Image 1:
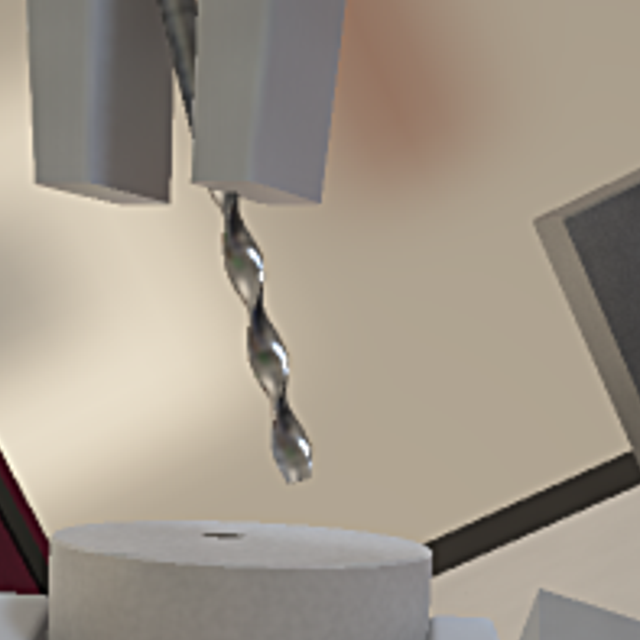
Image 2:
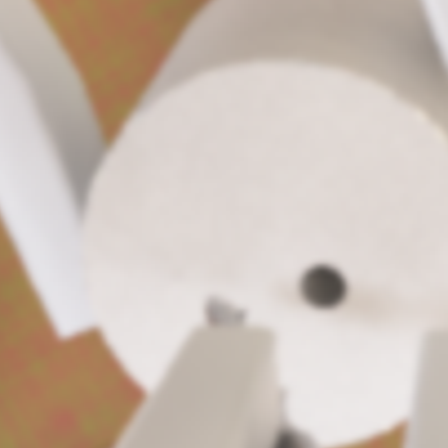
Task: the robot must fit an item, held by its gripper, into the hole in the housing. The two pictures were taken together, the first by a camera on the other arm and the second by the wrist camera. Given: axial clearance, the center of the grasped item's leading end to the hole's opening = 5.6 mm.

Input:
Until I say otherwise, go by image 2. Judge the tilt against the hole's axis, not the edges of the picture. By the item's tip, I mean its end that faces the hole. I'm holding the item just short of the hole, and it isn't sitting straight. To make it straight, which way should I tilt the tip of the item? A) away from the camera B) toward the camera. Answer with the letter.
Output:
B

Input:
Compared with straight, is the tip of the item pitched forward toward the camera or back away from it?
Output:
The tip is pitched back away from the camera.
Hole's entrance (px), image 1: [223, 535]
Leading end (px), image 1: [299, 481]
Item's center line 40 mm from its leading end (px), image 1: [188, 44]
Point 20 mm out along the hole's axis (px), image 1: [231, 317]
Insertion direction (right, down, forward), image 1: [-0.05, 0.99, 0.14]
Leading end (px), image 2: [223, 308]
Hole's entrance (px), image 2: [323, 287]
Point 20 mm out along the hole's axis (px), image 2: [297, 386]
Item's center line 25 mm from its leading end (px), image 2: [280, 425]
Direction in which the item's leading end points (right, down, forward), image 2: [-0.25, -0.32, 0.91]
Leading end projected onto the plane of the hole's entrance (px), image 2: [233, 283]
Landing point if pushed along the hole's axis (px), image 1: [296, 542]
